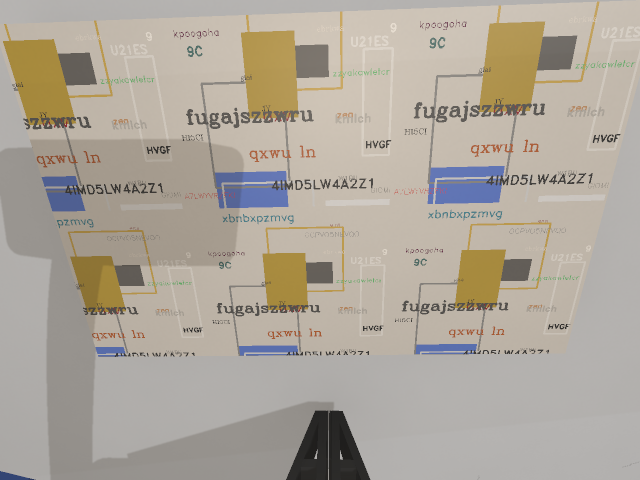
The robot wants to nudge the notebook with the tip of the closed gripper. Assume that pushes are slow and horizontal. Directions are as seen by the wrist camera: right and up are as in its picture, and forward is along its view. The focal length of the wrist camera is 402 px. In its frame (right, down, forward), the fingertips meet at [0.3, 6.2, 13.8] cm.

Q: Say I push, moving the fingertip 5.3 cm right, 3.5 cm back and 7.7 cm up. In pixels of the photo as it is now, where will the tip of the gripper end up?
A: [539, 181]

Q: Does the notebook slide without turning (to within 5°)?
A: No
